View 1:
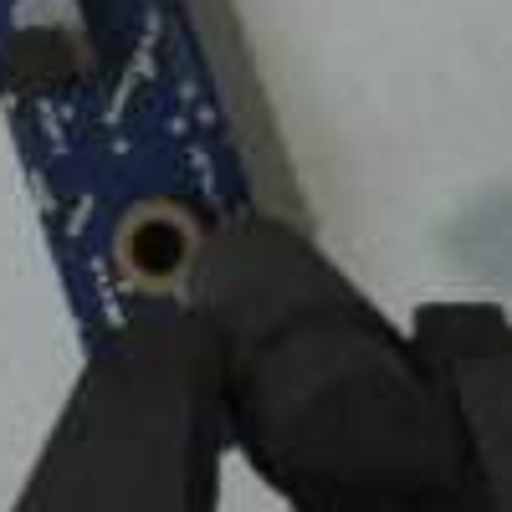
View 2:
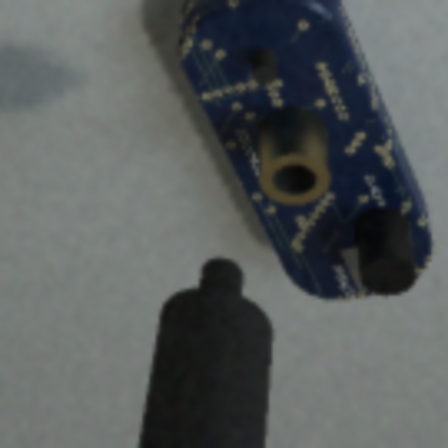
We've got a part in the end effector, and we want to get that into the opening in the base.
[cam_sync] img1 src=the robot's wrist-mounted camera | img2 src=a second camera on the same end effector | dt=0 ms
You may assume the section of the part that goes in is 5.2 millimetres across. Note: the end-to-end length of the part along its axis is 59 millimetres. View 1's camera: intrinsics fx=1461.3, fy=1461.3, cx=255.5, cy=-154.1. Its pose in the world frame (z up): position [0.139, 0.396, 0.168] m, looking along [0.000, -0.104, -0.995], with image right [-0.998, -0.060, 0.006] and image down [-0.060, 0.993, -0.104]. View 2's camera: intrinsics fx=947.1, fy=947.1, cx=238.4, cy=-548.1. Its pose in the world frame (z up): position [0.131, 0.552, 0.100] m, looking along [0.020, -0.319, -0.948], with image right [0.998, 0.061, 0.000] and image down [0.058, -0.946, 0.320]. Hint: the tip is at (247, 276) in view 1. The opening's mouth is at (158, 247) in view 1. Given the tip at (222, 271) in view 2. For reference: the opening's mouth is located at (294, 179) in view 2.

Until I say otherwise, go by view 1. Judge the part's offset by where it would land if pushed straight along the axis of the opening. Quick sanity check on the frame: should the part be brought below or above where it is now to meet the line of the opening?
Above
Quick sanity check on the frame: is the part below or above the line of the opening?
Below
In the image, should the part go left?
Yes
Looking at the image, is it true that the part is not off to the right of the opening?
No
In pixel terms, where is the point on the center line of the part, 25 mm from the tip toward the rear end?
(285, 333)
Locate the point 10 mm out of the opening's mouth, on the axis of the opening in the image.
(152, 265)
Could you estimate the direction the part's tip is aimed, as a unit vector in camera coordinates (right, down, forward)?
[-0.12, 0.11, 0.99]
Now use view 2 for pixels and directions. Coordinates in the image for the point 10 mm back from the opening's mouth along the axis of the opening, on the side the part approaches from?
(299, 266)
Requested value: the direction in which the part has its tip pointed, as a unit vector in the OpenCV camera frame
[0.12, -0.32, 0.94]
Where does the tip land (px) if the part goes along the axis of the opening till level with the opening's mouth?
(224, 175)
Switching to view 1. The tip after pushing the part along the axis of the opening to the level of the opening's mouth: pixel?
(247, 256)
